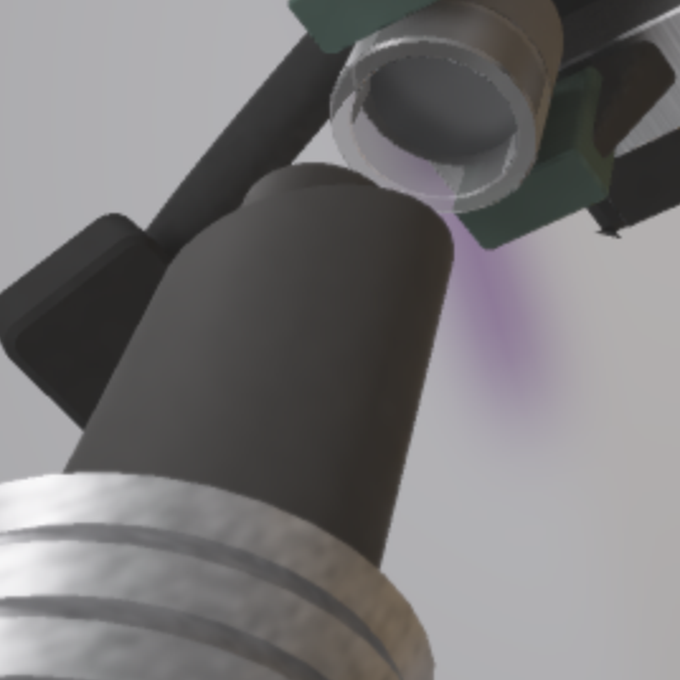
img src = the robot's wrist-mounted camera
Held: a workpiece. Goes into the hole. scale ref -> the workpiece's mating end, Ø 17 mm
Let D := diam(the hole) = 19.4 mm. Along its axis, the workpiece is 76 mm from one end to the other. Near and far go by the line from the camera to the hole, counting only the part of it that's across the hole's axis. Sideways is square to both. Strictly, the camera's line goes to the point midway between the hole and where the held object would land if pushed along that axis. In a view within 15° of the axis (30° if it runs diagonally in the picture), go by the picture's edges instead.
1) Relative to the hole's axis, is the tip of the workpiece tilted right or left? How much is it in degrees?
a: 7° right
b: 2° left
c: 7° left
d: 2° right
b
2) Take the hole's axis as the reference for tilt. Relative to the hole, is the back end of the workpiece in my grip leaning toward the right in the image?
Yes
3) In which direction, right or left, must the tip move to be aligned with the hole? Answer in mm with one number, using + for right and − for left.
6.9
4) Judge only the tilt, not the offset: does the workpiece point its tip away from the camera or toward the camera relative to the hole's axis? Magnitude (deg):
0°
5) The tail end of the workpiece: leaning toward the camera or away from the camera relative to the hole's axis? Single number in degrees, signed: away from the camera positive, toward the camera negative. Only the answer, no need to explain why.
0
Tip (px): (325, 225)
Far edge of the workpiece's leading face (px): (304, 278)
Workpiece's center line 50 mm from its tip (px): (167, 645)
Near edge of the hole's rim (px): (461, 65)
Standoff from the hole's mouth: 19.6 mm
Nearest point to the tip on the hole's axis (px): (396, 230)
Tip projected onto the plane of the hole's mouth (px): (371, 124)
